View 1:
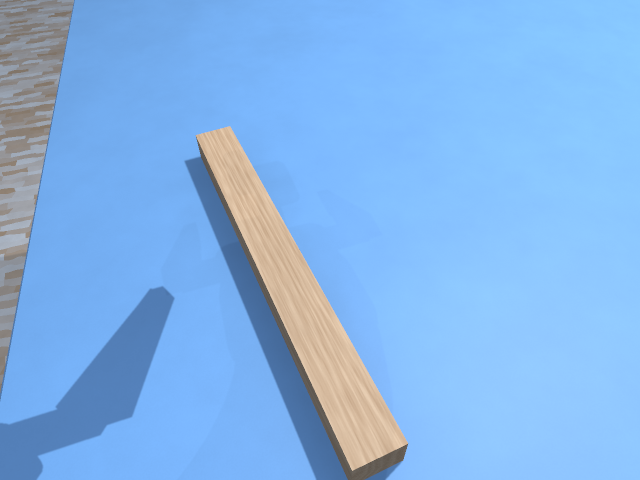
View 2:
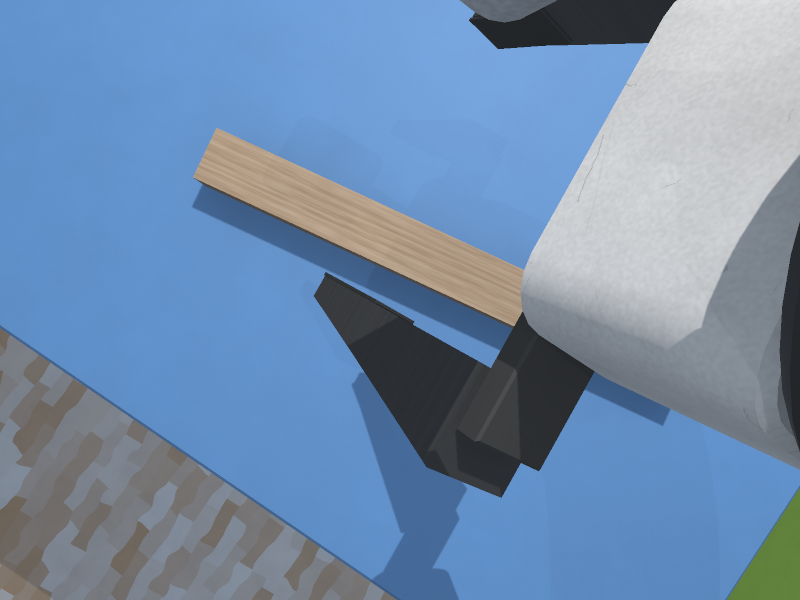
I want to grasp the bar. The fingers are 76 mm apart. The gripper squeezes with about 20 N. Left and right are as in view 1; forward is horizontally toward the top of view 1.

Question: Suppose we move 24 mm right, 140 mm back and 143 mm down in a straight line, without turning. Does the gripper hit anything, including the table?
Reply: No
